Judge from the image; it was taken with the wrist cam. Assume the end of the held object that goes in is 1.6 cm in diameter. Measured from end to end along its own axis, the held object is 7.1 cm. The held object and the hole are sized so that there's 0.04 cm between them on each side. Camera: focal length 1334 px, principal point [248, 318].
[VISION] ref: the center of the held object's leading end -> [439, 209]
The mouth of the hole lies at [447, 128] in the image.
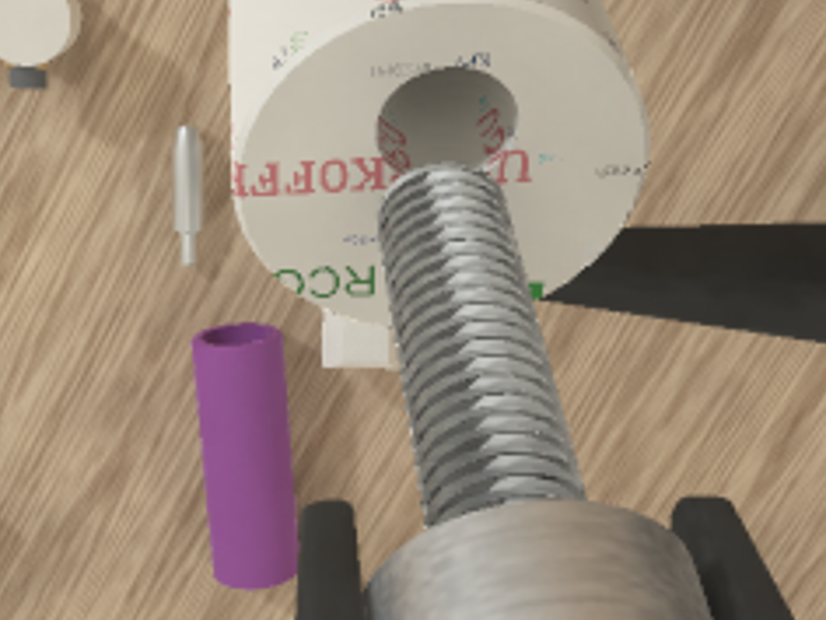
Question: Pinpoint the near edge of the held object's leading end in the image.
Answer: [429, 164]

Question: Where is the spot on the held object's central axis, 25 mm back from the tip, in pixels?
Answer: [471, 356]

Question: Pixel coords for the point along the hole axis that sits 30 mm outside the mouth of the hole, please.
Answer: [485, 300]

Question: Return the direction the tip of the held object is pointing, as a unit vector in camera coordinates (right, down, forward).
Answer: [-0.03, -0.69, 0.72]

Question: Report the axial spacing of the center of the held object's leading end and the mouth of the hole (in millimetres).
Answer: 2.2

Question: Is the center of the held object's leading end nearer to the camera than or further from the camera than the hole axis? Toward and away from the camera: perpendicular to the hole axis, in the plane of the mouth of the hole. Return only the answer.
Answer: Further

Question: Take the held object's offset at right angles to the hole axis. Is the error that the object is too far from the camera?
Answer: Yes

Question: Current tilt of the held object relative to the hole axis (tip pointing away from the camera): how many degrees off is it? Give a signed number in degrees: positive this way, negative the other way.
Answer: -1

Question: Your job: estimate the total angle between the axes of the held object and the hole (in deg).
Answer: 1
